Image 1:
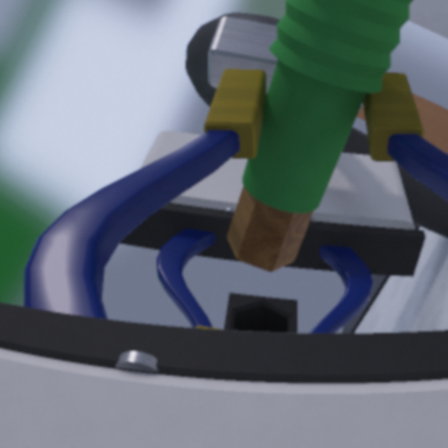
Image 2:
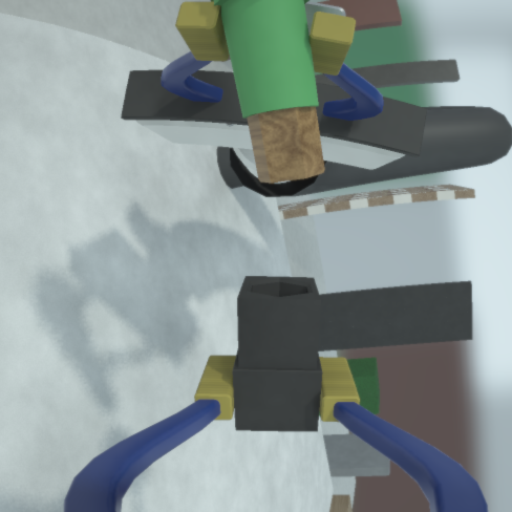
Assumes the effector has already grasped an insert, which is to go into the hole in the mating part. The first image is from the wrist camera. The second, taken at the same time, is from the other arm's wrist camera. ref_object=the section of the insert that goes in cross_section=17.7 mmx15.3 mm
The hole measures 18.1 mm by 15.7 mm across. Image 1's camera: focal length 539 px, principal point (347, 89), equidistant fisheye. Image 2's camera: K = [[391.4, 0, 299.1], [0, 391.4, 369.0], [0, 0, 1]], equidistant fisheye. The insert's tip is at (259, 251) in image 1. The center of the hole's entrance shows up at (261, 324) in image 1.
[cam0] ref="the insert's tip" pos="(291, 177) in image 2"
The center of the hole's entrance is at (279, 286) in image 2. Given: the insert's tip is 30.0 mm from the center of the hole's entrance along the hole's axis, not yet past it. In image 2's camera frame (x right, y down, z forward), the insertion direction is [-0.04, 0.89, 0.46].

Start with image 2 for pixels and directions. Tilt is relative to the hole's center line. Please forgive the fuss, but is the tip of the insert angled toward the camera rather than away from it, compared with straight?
No
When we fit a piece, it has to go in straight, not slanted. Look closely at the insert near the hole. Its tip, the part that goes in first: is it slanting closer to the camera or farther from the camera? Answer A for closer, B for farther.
B
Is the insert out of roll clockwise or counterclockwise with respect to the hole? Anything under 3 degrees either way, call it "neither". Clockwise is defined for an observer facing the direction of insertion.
counterclockwise
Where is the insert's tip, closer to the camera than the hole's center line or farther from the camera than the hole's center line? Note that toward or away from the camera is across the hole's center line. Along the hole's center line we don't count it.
farther
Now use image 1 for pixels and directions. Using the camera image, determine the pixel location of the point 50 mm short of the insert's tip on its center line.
(326, 64)
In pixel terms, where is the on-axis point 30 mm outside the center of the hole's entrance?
(269, 246)
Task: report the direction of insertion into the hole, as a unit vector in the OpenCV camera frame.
[-0.16, 0.91, 0.38]
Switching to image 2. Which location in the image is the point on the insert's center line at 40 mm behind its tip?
(267, 33)
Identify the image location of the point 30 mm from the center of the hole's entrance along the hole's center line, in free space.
(283, 176)
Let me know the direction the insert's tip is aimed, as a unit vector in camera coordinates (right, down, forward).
[0.15, 0.81, 0.57]
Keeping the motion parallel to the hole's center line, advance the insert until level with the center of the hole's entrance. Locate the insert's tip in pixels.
(287, 284)
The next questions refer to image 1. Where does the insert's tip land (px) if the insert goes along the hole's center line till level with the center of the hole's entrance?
(252, 329)
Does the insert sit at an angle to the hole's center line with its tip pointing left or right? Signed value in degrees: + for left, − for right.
11
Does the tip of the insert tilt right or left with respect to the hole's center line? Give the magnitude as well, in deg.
left, 11 degrees
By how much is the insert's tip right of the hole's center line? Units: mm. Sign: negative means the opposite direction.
-2.3
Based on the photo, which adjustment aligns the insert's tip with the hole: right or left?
right
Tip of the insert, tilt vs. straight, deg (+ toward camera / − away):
7°
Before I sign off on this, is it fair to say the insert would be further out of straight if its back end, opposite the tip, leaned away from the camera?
Yes
